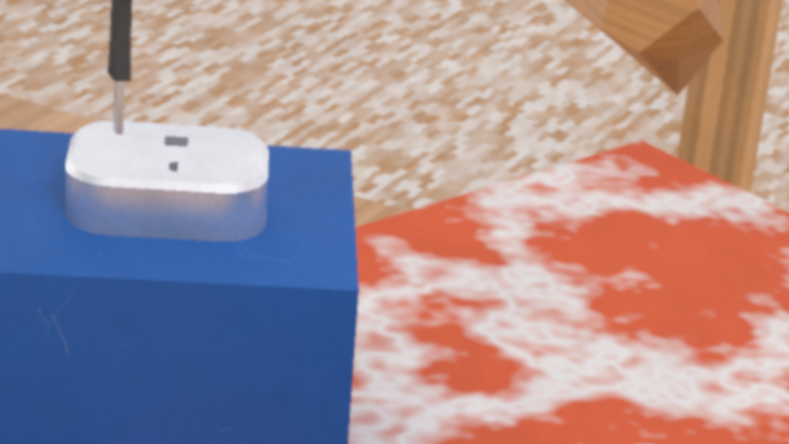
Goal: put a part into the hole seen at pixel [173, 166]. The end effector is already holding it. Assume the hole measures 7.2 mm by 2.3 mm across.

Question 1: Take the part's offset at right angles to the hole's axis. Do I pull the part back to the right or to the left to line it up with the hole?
right
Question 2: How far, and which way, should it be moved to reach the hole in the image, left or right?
13.9 mm right
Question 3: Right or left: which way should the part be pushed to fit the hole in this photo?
It should be pushed to the right.
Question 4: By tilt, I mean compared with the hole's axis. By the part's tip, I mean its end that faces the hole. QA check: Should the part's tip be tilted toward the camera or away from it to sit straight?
The tip should be tilted 9.1° away from the camera.
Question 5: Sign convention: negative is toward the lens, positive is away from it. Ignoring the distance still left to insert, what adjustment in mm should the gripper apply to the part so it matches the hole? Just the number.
-2.8
